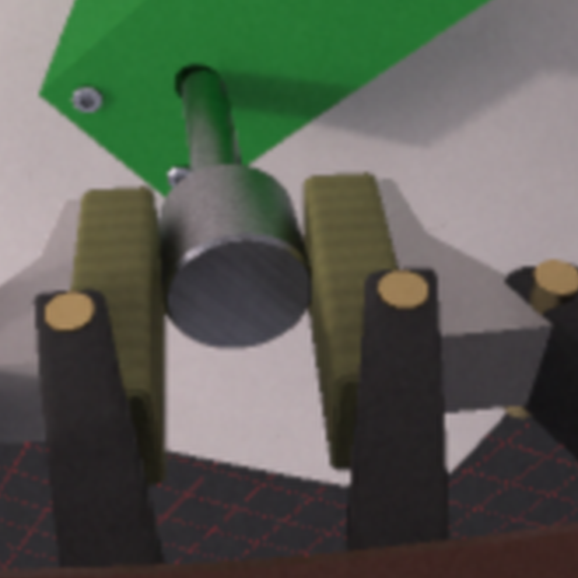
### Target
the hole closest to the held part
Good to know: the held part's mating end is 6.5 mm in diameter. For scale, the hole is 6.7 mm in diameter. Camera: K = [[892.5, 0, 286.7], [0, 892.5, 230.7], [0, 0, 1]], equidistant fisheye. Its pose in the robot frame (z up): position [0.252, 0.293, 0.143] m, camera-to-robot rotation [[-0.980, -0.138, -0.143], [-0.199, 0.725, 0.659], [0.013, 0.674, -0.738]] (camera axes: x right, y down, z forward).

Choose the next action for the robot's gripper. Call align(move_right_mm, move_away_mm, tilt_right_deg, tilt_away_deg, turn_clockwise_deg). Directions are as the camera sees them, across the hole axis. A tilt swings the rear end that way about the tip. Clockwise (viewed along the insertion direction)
align(-1.0, -0.2, -7, 6, 0)
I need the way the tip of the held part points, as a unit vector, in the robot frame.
[0.13, 0.12, -0.99]
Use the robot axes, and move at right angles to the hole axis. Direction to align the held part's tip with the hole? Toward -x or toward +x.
+x
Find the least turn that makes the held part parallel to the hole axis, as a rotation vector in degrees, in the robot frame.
[-7, 7, 0]
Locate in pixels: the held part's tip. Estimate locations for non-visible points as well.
[203, 88]
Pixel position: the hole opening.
[197, 84]
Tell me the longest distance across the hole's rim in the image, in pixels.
46 px
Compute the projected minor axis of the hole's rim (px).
38 px
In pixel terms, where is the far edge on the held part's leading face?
[201, 104]
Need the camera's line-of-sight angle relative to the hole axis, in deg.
33 deg
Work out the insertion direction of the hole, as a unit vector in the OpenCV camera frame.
[-0.01, -0.67, 0.74]
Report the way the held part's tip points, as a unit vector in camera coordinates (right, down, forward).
[-0.16, -0.60, 0.79]
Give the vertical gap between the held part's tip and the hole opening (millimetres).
0.6 mm
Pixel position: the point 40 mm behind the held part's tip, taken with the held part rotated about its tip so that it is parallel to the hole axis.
[182, 286]
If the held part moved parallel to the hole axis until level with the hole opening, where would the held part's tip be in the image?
[203, 86]
